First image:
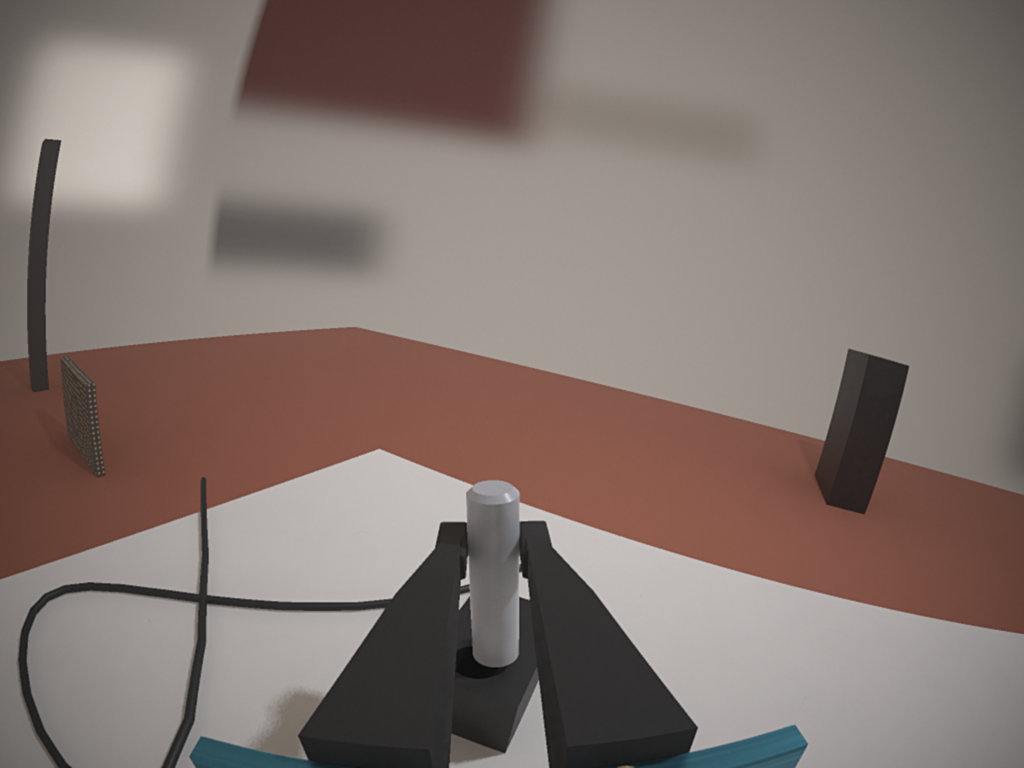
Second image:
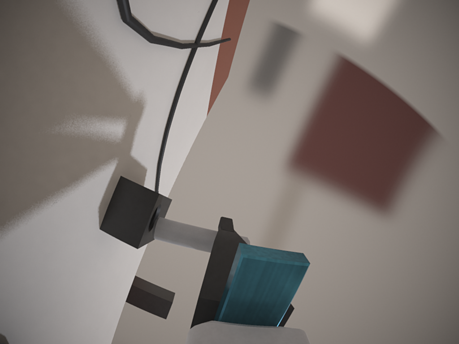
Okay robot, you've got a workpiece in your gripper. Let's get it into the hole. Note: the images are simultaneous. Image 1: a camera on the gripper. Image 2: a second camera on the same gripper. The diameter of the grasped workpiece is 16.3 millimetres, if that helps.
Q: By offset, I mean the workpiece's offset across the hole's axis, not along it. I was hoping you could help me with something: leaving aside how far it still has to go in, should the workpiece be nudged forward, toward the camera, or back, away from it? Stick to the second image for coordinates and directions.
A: forward

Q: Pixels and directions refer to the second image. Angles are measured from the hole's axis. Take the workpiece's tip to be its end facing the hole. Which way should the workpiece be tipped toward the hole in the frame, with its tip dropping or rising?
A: rising

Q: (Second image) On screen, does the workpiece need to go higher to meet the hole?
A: Yes
